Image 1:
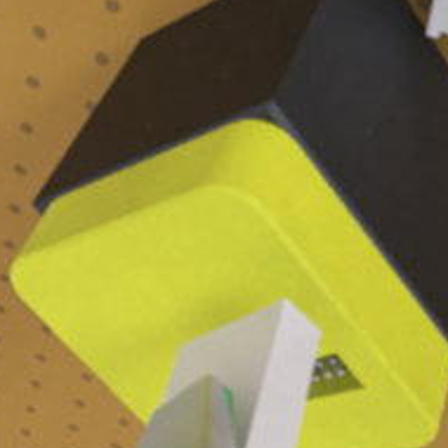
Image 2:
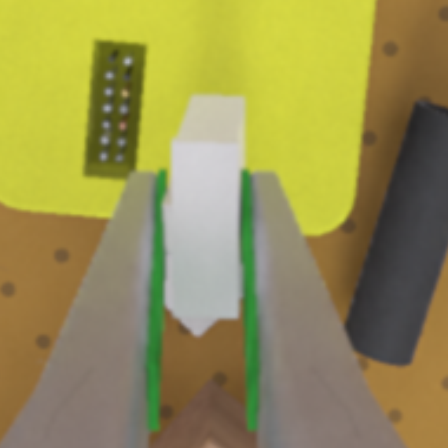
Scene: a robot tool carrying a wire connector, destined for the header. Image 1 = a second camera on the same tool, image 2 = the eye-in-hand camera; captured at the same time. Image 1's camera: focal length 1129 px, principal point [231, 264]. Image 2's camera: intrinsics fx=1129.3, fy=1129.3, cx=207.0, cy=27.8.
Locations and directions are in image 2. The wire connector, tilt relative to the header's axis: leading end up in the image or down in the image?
Up
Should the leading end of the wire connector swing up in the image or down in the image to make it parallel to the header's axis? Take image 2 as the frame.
Down
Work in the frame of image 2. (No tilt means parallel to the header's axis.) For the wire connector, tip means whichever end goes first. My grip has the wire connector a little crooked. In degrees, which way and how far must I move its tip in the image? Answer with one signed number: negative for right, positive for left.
3.7°
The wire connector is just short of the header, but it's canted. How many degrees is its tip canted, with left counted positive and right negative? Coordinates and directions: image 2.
-3.7°
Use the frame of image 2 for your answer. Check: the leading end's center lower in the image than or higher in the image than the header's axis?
Lower
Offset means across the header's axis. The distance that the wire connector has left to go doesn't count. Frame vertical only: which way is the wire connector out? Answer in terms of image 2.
Toward the bottom
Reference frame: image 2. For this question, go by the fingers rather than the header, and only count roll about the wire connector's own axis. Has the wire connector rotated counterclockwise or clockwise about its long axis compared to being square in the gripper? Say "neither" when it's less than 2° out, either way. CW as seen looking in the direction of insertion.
neither
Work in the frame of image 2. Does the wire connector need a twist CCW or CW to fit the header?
It needs a 5.2° twist CW.
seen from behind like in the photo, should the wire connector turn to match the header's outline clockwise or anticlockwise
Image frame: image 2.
clockwise
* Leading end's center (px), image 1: [249, 337]
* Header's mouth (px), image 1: [295, 383]
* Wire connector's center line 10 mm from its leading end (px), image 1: [233, 392]
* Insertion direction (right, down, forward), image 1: [0.31, -0.68, 0.66]
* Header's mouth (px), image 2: [114, 110]
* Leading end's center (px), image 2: [218, 164]
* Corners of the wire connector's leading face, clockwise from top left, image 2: [192, 95], [244, 95], [243, 232], [192, 231]
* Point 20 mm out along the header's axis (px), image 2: [102, 136]
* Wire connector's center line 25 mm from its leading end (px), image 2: [207, 221]
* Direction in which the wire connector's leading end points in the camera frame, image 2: [0.06, -0.17, 0.98]
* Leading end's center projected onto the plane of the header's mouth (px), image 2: [217, 155]
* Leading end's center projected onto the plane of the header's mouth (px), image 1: [262, 305]
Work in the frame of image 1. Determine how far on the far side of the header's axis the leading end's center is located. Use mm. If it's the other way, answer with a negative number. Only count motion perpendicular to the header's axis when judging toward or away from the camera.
-14.5
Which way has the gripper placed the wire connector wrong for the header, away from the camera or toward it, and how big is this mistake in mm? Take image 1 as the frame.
Toward the camera, 14.5 mm.
